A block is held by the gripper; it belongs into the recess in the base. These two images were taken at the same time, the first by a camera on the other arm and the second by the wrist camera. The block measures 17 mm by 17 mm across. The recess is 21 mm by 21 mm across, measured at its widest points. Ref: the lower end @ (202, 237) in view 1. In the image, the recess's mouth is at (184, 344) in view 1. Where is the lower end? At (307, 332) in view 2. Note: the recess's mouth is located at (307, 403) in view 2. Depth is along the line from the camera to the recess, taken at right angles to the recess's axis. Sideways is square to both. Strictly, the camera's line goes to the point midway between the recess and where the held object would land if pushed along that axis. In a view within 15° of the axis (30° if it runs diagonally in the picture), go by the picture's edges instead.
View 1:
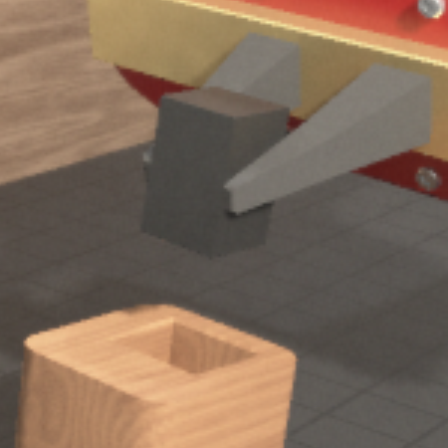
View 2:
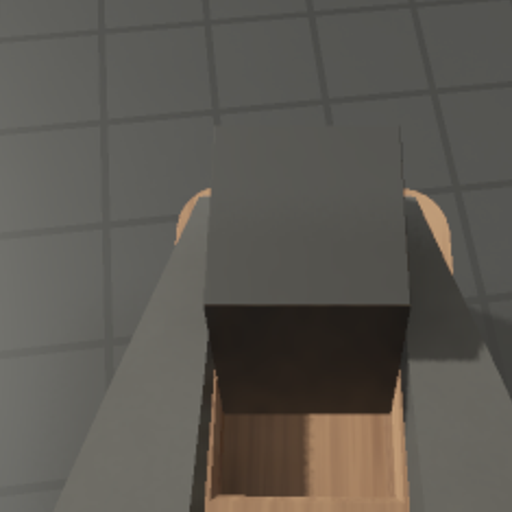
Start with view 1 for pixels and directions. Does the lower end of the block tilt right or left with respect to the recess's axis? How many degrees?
2 degrees left
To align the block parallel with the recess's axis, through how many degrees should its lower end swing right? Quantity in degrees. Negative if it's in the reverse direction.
2
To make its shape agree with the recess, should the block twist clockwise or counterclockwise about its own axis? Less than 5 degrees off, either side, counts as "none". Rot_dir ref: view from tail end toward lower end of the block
none
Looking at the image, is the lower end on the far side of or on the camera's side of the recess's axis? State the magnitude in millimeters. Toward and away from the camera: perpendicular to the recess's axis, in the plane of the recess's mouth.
0.4 mm to the camera's side
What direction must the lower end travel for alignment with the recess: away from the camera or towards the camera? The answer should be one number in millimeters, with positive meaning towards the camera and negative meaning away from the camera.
-0.4
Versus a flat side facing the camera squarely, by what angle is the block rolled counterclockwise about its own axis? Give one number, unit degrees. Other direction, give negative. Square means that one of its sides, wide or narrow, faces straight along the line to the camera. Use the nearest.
-34
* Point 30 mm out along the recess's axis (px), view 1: (202, 203)
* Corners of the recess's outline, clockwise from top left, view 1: (108, 337), (174, 318), (260, 351), (195, 373)
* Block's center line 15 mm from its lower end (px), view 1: (214, 166)
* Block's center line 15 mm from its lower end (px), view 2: (307, 274)
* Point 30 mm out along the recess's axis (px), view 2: (317, 306)
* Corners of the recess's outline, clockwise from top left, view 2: (225, 318), (388, 321), (396, 495), (217, 494)
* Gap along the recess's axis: 23.1 mm
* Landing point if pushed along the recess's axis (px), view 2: (300, 404)
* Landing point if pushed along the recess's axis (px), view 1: (188, 345)
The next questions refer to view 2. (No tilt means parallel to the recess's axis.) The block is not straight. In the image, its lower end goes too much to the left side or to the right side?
right
